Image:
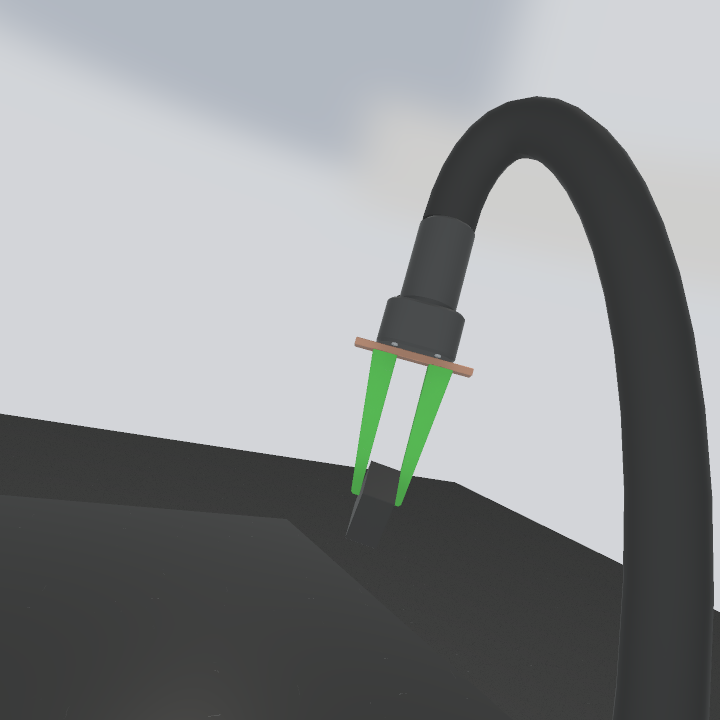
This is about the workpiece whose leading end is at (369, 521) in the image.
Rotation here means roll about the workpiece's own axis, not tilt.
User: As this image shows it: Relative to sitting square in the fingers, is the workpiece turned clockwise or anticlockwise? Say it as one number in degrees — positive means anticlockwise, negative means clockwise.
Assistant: -5

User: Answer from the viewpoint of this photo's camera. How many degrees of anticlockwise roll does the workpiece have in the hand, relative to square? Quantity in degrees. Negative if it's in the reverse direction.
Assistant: -5
